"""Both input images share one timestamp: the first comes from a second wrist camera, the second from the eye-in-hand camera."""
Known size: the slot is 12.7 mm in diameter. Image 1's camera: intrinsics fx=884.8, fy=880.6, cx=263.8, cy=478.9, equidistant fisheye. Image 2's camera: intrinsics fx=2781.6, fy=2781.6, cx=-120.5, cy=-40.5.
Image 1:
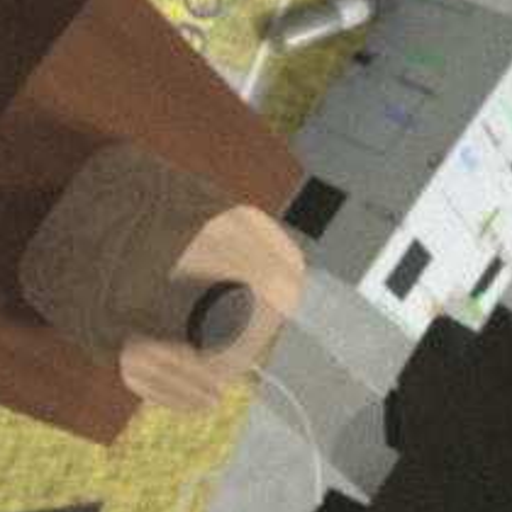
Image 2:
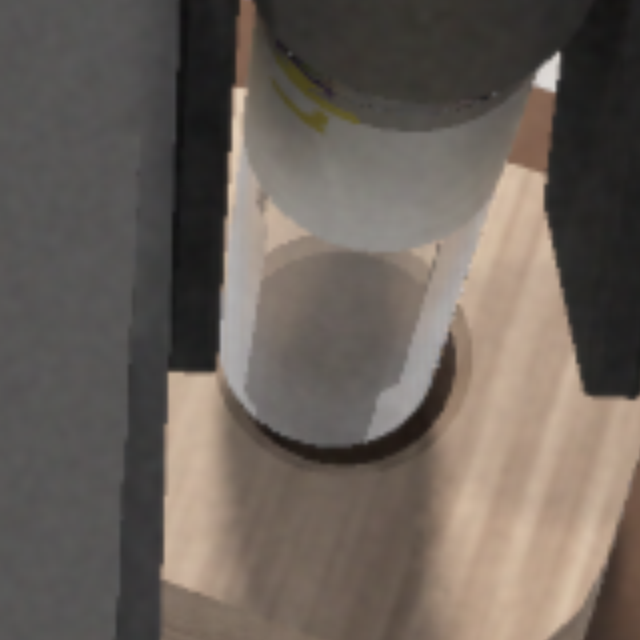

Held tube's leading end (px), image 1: (228, 319)
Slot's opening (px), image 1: (220, 318)
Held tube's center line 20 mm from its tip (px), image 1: (313, 391)
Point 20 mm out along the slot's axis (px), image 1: (308, 380)
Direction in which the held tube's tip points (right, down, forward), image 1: [-0.63, -0.62, 0.47]
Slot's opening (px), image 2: (341, 351)
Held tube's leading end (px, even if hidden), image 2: (326, 347)
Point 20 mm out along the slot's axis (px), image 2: (340, 217)
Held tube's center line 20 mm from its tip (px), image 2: (356, 212)
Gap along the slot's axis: 1.9 mm
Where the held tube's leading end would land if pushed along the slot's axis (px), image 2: (326, 358)
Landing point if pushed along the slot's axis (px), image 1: (220, 313)
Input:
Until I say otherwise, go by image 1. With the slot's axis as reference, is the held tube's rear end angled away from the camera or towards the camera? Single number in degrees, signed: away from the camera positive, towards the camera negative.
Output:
1.4
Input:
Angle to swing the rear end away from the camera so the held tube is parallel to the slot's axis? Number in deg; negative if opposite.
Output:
-1.4
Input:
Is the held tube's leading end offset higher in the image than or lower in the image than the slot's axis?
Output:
Higher
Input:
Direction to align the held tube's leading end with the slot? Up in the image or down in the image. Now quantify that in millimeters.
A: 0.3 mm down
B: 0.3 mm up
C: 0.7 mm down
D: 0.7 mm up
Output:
C
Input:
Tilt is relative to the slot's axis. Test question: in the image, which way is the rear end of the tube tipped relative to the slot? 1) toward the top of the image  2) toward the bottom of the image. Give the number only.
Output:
2
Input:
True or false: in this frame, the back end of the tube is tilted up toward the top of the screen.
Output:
False
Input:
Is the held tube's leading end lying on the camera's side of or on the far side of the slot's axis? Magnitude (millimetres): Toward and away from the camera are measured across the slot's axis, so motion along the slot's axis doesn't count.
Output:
0.7 mm to the camera's side
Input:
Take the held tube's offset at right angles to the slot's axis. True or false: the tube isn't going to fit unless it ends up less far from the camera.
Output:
False
